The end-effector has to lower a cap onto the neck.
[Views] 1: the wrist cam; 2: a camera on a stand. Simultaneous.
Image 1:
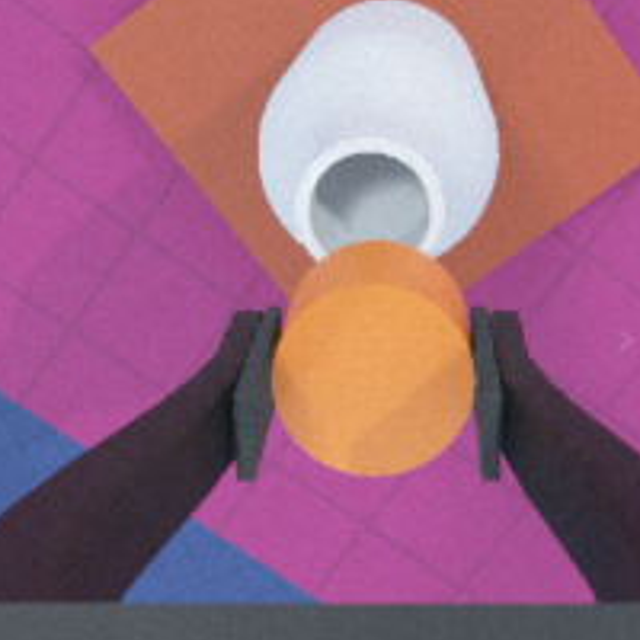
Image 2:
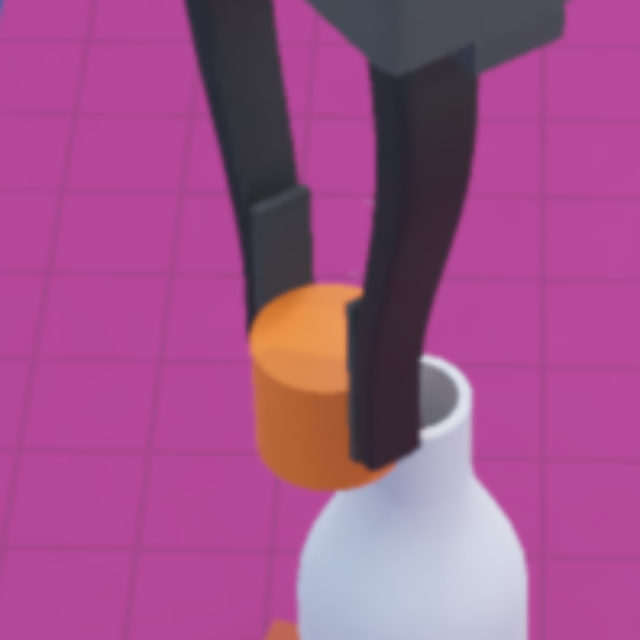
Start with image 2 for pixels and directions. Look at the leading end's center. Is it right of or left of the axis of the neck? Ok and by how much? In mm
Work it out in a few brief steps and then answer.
Leading end at [331, 438], neck at [410, 395]
Gap along the axis ≈ 0.1 mm
Pushed straight on, it lands at [331, 438]
Its miss has a component of 79.1 px left
Scale that way ≈ 6.25 px/mm
Offset = 79.1 / 6.25 = 12.7 mm
So: Left, 12.7 mm
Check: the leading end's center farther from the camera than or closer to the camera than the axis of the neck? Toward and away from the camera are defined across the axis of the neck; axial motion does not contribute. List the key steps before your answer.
Image 2: leading end at [331, 438], neck at [410, 395]
Image 1: leading end at [378, 326], neck at [369, 212]
Let g be the gap along the axis, d the offset away from image 2's camera, and s the offset to the right in image 2
s ≈ -12.6 mm
In image 2 it looks -6.6 mm out along the axis: 0.71 g + 0.7 d + 0.01 s = -6.6
In image 1 it looks 3.4 mm across the axis (right is positive): -0.91 d + 0.41 s = 3.4
Solving: g = 0.2 mm, d = -9.4 mm
So: Closer
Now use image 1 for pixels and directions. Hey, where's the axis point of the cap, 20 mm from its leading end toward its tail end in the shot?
[373, 375]
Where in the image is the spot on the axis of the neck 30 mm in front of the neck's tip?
[361, 270]
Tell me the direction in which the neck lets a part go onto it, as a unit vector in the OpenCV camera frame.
[0.00, -0.25, 0.97]
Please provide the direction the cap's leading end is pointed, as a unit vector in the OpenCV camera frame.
[0.00, -0.25, 0.97]
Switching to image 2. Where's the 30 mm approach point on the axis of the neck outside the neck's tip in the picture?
[408, 257]
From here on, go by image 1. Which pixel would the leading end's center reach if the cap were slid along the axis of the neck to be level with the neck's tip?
[378, 326]
